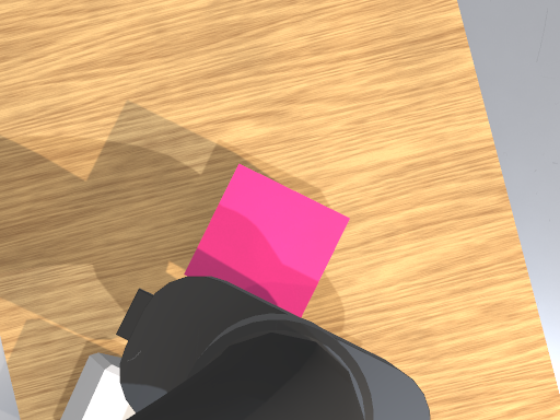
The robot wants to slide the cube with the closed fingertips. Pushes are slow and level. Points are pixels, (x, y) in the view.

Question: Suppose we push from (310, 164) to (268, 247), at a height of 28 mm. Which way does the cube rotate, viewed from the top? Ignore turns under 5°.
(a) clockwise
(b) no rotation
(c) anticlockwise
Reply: b
